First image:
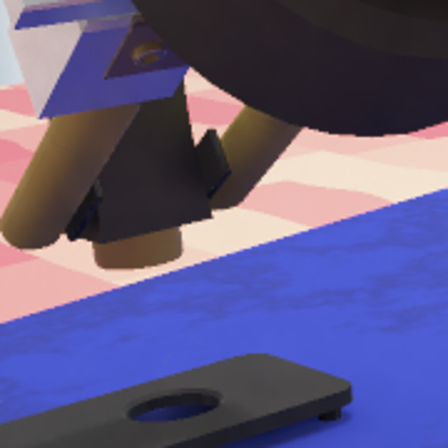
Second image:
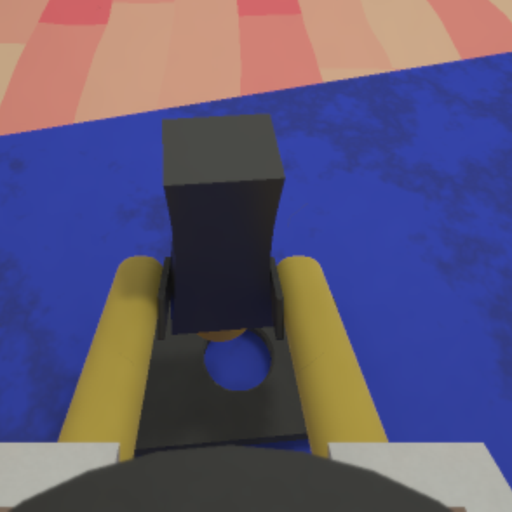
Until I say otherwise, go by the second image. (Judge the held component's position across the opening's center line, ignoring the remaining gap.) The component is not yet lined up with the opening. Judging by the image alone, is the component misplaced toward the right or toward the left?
Toward the left

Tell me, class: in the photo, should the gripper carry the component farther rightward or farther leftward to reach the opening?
It should carry it farther rightward.

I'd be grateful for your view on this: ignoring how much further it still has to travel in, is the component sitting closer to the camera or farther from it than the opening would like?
closer

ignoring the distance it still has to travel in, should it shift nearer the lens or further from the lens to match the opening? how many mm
further from the lens, 8.1 mm
